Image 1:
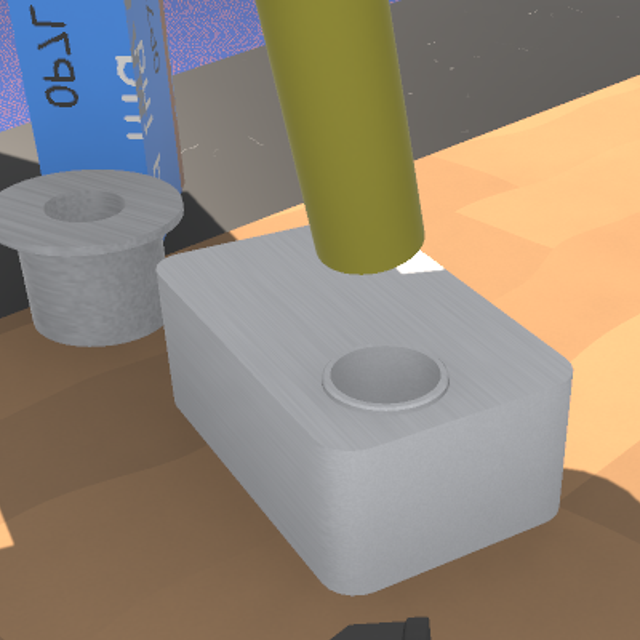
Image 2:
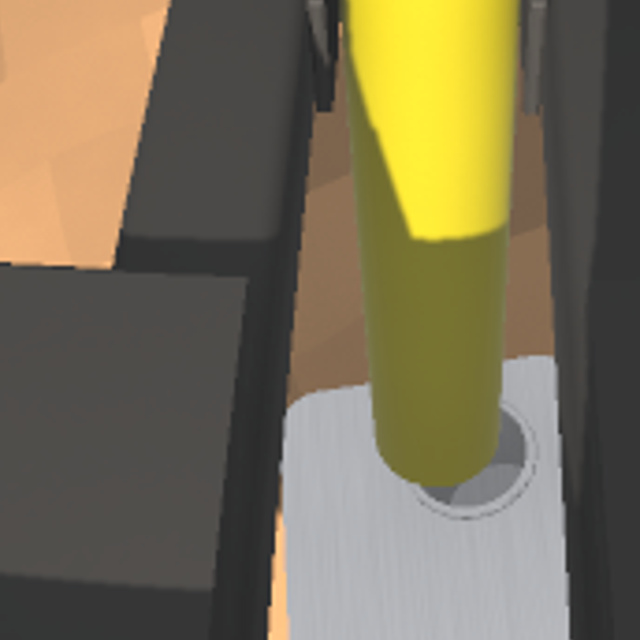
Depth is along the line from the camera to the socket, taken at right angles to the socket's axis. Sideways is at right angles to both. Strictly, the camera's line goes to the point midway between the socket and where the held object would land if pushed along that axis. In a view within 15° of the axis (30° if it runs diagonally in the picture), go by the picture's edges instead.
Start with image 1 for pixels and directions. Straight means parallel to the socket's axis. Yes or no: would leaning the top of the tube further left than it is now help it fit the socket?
no
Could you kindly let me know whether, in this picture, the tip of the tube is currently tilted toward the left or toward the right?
The tip is tilted toward the right.
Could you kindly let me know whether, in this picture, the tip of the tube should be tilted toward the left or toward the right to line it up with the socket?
The tip should be tilted toward the left.
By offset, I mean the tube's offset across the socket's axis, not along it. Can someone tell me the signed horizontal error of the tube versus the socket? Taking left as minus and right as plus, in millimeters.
-2.2 mm
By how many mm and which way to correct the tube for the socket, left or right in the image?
2.2 mm right
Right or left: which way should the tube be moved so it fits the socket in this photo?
right
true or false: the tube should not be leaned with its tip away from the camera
true
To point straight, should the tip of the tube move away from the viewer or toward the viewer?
toward
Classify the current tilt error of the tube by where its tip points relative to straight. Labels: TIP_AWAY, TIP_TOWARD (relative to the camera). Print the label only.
TIP_AWAY
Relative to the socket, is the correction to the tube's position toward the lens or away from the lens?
Toward the lens
